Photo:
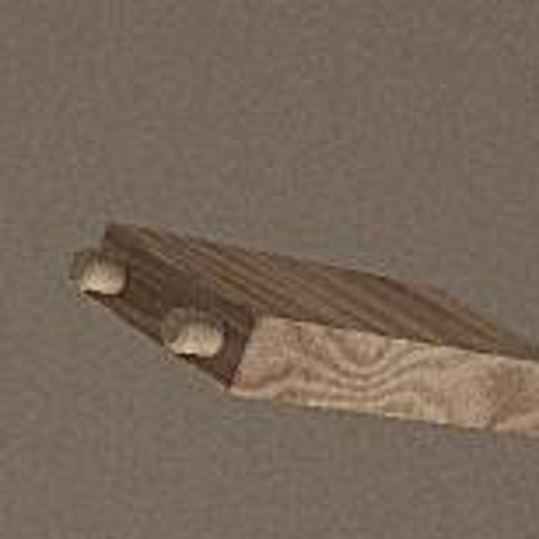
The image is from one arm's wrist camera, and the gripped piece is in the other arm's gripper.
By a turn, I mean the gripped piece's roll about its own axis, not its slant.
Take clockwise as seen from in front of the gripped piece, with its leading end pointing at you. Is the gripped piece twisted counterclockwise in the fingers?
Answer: no
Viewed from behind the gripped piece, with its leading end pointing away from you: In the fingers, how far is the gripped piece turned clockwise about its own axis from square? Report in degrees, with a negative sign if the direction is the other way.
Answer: -20
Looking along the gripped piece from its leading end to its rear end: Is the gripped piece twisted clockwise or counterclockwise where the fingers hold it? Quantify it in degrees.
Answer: clockwise, 20°
